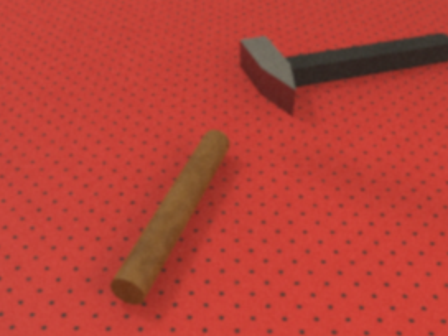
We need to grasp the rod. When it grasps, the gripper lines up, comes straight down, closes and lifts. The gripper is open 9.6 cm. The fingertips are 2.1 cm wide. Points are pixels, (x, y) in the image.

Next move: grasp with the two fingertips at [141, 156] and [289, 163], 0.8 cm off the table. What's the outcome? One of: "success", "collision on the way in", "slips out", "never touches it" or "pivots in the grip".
success
